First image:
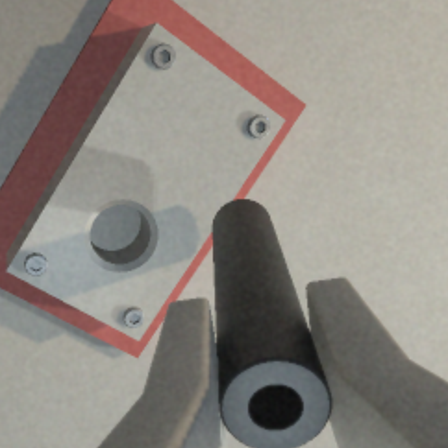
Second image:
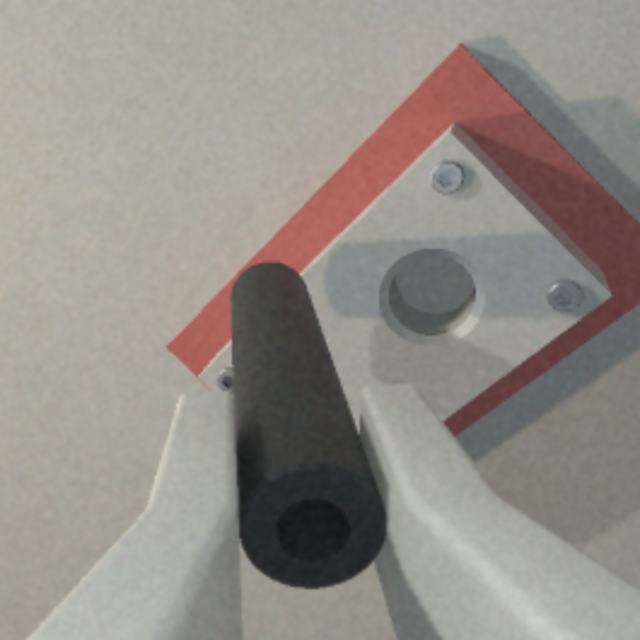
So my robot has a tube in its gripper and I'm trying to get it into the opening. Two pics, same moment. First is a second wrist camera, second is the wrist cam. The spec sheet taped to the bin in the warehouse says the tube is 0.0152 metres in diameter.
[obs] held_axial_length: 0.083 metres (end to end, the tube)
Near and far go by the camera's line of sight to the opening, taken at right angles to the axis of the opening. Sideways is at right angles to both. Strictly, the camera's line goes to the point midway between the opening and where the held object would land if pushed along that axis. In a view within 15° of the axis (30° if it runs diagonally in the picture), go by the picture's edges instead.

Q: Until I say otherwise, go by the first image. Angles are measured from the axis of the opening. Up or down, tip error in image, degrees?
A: Up 3°

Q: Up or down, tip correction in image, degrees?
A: Down 3°

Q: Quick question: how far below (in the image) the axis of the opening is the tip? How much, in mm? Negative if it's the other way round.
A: -3.6

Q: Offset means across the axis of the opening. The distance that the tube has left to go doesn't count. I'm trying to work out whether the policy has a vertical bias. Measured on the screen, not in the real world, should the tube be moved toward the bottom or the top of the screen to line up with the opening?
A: Bottom

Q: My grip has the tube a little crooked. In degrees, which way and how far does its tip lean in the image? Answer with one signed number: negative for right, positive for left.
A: -16°

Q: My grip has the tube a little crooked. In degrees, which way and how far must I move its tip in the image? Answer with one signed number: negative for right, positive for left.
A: 16°
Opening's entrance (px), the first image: (121, 236)
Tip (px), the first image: (241, 227)
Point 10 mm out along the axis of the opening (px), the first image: (128, 246)
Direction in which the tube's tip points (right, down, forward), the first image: [0.07, -0.40, 0.92]
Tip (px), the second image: (269, 300)
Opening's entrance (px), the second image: (430, 298)
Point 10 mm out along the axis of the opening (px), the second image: (426, 314)
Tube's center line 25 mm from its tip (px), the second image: (277, 342)
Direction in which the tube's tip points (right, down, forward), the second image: [0.07, -0.40, 0.92]
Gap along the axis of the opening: 11.4 mm
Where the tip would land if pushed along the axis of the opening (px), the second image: (282, 283)
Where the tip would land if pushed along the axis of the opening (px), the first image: (227, 218)
